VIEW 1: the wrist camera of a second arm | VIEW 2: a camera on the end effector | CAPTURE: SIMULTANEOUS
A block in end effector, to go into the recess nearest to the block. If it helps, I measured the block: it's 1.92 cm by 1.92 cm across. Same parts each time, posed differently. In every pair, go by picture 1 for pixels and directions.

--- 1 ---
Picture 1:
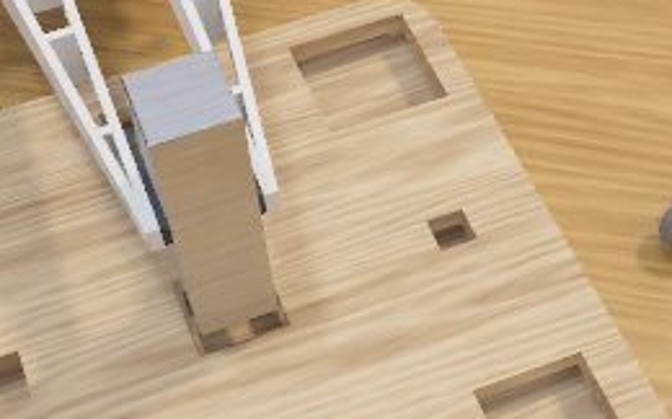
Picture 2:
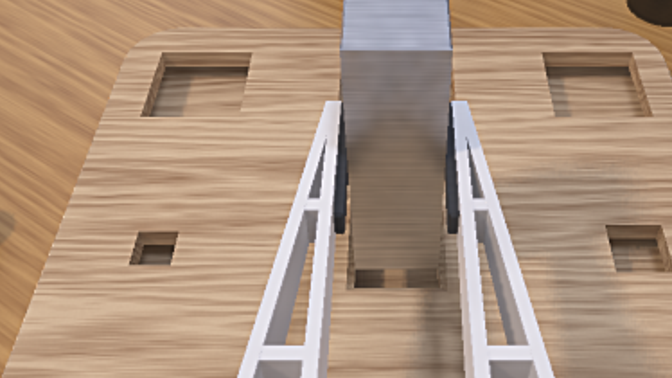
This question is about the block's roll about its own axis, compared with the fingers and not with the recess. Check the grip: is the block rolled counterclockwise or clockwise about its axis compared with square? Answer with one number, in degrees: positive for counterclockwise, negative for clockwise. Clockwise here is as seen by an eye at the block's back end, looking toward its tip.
0.0
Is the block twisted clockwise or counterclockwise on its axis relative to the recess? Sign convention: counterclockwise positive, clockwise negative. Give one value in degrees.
0.0
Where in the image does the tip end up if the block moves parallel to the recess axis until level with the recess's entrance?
(230, 304)
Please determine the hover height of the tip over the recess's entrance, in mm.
4.9 mm

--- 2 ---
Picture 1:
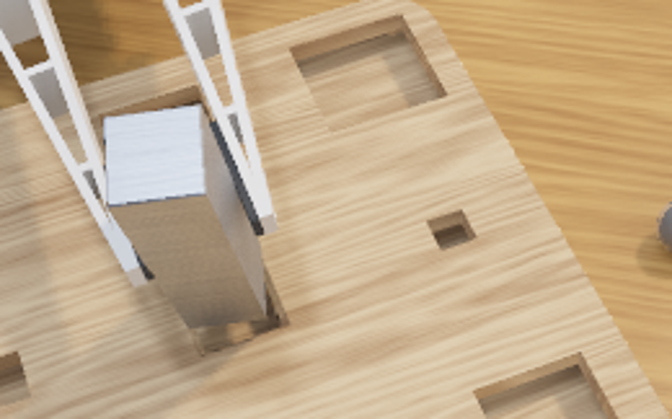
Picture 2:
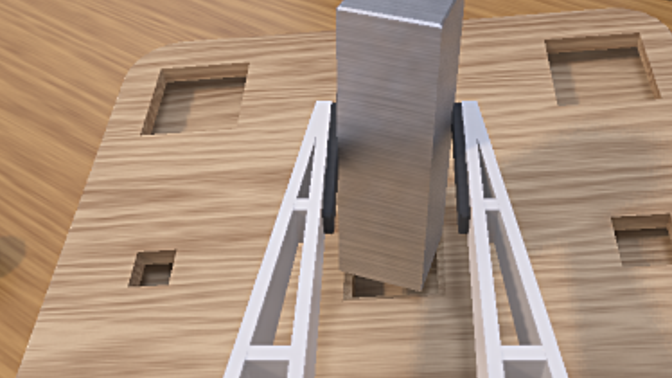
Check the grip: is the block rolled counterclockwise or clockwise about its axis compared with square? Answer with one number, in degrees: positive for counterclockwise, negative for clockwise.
-16.8
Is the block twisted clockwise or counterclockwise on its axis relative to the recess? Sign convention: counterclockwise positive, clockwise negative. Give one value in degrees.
-16.5
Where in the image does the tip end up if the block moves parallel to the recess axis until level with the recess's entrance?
(228, 297)
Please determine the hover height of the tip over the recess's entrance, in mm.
4.0 mm
